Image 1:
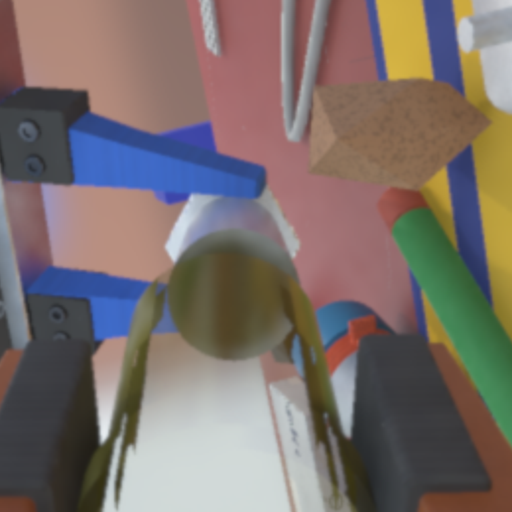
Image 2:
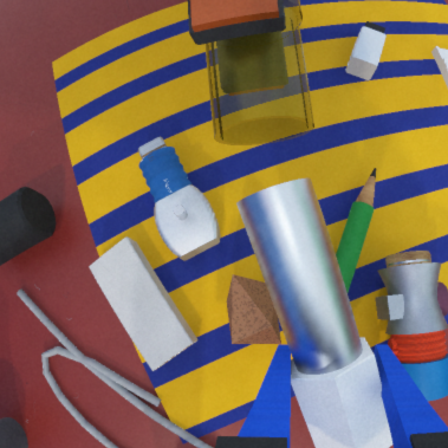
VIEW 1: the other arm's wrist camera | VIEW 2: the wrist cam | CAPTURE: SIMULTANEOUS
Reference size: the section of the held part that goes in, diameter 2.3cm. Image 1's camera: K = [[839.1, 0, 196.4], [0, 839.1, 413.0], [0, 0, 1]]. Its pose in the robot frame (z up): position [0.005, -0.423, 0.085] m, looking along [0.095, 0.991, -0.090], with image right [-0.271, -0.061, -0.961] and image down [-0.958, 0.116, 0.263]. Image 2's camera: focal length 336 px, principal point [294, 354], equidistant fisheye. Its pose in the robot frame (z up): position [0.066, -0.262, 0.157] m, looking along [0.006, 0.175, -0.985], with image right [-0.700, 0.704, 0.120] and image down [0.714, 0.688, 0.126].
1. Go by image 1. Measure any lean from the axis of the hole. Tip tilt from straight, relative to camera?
12° toward the camera.
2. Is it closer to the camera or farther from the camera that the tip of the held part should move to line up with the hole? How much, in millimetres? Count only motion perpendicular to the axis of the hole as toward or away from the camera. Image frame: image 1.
Closer, 0.4 mm
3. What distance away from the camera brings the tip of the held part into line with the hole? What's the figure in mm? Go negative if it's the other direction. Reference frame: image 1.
-0.4
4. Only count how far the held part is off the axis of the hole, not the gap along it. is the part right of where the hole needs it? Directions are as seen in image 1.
yes
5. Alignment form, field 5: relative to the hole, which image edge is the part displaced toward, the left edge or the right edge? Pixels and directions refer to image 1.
Right edge
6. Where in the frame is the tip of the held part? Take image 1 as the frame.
[233, 296]
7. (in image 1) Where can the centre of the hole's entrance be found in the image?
[223, 343]
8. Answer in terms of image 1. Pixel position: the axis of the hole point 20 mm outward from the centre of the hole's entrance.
[223, 290]
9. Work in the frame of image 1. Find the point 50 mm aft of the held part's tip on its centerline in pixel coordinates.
[233, 250]
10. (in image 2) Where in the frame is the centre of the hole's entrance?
[264, 132]
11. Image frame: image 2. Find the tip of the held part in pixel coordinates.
[273, 190]
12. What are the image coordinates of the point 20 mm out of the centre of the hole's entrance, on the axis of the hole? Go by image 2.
[272, 195]
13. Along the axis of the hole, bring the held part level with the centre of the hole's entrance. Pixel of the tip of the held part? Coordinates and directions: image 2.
[266, 133]
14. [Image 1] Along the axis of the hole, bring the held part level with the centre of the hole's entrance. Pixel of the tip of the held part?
[235, 345]
